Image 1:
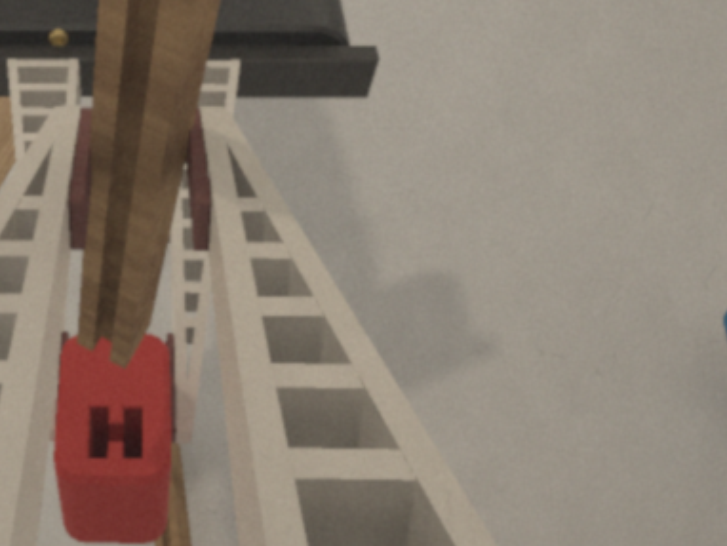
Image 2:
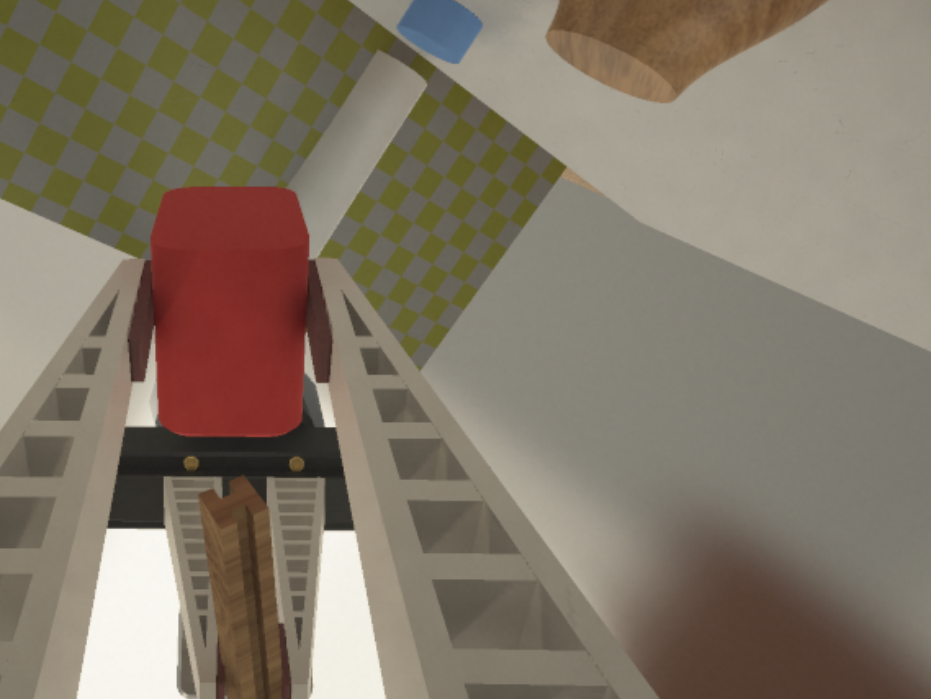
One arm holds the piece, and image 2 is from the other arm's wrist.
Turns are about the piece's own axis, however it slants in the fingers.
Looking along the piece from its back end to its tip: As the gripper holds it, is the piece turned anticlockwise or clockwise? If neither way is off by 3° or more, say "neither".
clockwise

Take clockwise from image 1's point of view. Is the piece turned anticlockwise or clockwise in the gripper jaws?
clockwise

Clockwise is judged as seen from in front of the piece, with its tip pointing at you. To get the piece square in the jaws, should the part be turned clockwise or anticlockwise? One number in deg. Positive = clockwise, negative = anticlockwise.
27

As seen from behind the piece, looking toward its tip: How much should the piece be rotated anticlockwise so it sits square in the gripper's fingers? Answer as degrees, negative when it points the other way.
27
